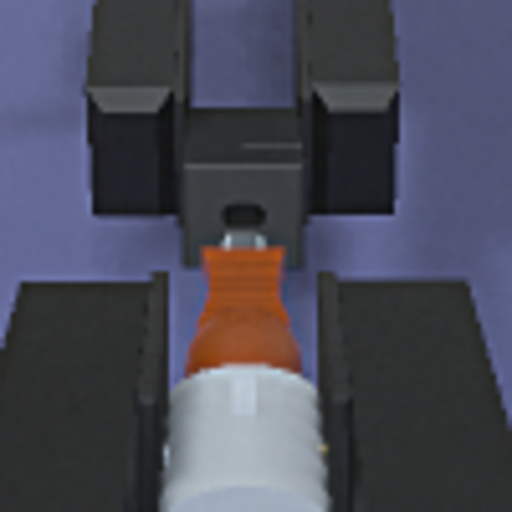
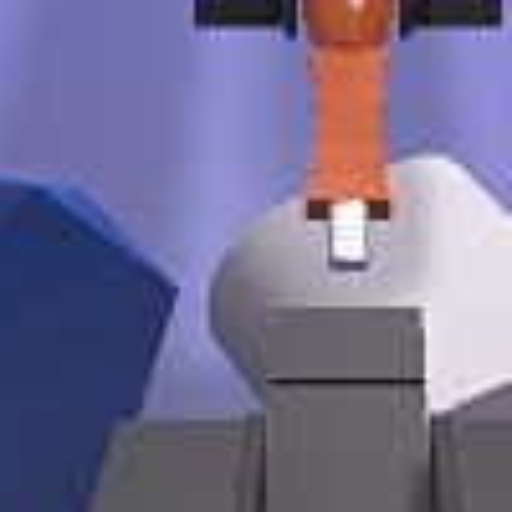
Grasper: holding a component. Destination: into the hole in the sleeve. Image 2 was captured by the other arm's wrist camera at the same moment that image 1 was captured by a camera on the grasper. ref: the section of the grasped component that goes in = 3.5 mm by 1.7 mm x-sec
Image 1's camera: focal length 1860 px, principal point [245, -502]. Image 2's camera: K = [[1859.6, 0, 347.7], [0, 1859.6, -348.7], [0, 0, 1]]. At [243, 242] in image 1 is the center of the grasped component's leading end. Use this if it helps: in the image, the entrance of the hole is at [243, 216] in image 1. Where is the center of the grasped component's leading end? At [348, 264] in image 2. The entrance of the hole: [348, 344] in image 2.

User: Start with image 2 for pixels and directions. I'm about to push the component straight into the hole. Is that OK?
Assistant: Yes. It's lined up and straight, so guide it straight in.

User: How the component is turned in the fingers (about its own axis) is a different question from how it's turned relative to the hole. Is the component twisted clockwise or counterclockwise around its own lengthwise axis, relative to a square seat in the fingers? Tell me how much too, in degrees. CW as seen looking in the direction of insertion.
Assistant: Can't tell exactly from this view: somewhere between 9.0° clockwise and 22.0° counterclockwise. A closer look or another angle would help.
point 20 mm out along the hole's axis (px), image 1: [243, 287]
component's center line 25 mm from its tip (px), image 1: [243, 342]
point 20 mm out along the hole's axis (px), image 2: [348, 149]
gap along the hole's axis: 7.7 mm
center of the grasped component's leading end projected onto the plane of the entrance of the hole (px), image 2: [348, 344]
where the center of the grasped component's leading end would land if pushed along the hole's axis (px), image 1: [243, 216]
